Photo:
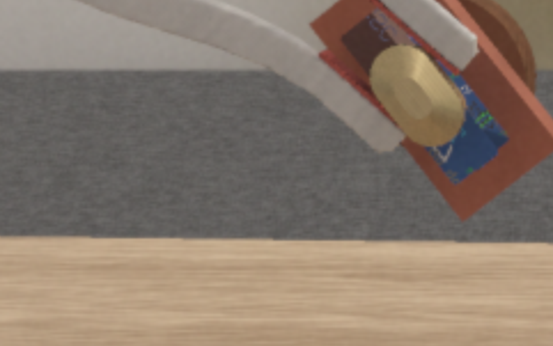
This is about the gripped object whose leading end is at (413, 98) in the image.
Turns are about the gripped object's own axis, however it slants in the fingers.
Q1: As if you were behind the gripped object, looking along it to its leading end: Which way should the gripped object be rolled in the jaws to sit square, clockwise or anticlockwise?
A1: Clockwise
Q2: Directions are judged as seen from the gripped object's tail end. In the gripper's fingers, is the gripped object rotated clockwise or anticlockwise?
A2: Anticlockwise
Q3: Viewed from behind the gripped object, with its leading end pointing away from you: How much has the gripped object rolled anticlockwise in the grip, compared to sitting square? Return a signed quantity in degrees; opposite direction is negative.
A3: 10.7
